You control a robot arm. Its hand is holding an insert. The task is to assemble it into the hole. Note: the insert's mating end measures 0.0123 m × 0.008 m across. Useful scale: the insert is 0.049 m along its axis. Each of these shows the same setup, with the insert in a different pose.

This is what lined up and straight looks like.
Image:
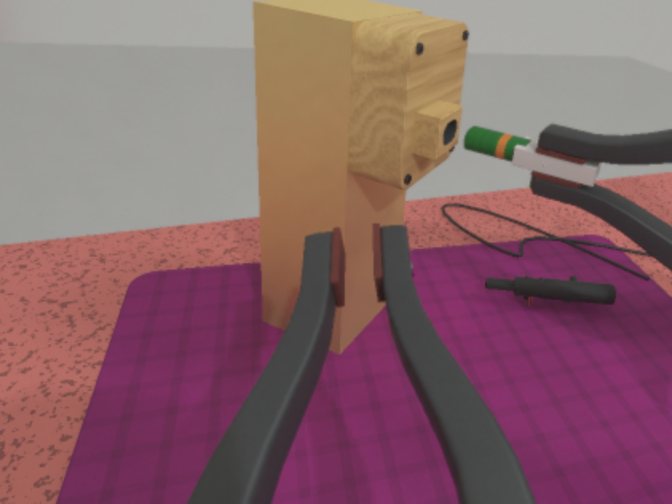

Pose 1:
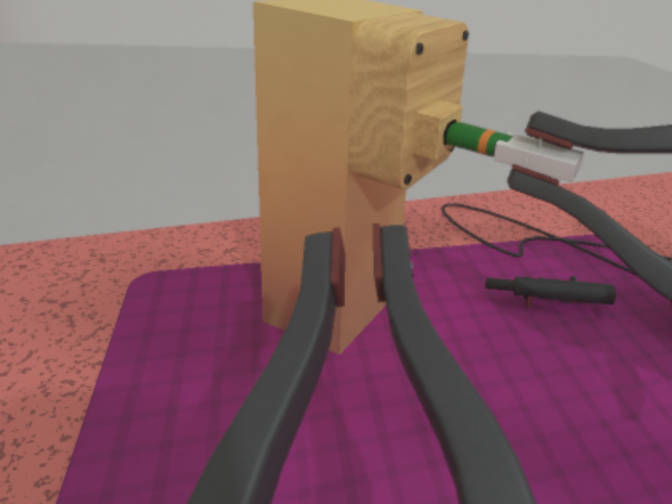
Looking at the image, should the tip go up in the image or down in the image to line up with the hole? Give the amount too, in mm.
0.0 mm

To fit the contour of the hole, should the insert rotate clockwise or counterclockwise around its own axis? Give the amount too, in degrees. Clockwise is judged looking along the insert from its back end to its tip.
0°

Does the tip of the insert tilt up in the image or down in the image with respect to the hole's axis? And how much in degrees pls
0°

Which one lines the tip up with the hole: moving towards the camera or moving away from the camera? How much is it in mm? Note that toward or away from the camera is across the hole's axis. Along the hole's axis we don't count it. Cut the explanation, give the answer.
0.0 mm

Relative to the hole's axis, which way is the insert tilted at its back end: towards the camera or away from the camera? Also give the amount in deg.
0°

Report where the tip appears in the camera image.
(452, 132)

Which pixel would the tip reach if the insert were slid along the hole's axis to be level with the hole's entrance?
(450, 132)

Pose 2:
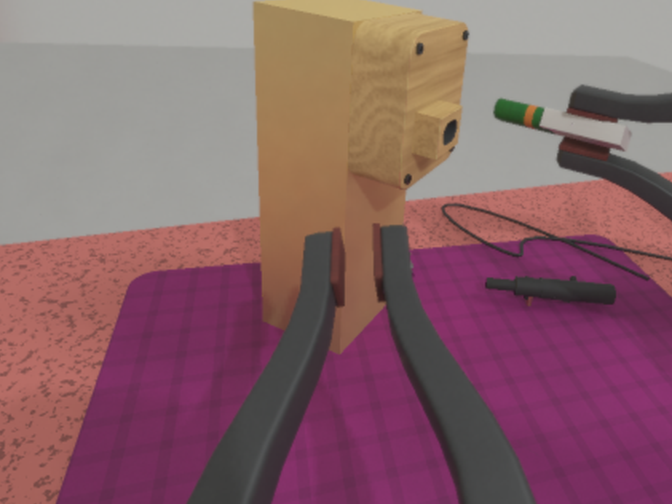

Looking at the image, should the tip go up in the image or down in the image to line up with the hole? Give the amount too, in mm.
13.0 mm down

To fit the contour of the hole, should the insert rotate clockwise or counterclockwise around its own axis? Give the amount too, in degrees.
25° counterclockwise

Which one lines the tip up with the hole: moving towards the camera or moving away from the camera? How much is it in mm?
7.7 mm towards

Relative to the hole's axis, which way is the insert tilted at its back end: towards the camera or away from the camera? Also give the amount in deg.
9° towards

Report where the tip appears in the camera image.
(500, 109)

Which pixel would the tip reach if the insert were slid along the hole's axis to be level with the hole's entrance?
(464, 101)

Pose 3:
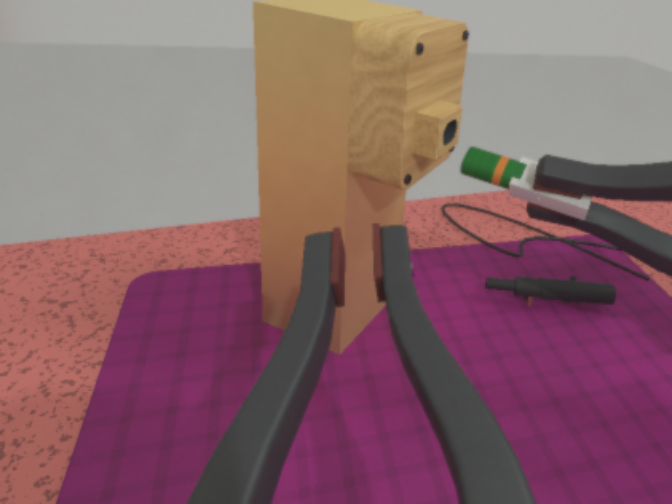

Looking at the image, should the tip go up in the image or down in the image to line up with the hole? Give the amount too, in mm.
8.5 mm up

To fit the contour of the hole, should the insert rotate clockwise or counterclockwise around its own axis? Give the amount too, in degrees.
25° clockwise

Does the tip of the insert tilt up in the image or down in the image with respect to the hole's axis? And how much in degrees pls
3° up

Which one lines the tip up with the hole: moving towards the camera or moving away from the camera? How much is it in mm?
2.4 mm towards

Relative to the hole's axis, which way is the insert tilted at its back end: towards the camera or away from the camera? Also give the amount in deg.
4° away

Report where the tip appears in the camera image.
(466, 159)

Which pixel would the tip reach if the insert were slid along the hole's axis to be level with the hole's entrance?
(446, 154)

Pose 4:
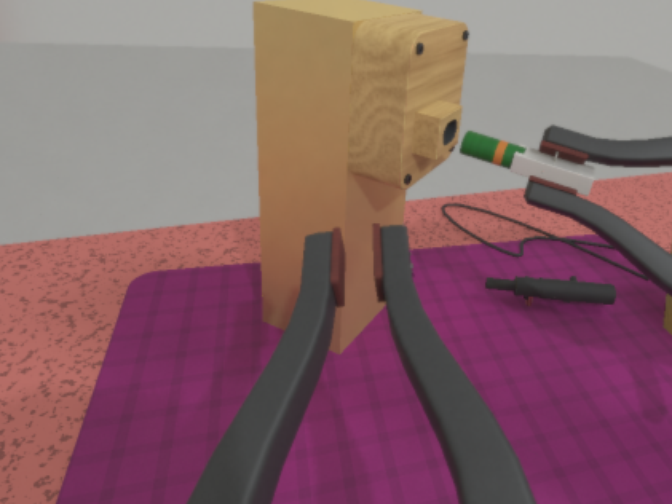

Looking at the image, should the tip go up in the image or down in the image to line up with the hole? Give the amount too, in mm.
2.1 mm up

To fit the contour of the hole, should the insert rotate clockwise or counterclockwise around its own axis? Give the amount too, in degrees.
5° counterclockwise

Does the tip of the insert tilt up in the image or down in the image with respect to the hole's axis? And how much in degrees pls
3° up

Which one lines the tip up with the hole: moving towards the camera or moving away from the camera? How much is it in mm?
1.5 mm away

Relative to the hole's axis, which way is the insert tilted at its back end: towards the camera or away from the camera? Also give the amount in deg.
10° away

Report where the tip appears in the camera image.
(464, 141)

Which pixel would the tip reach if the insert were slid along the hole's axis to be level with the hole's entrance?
(447, 137)
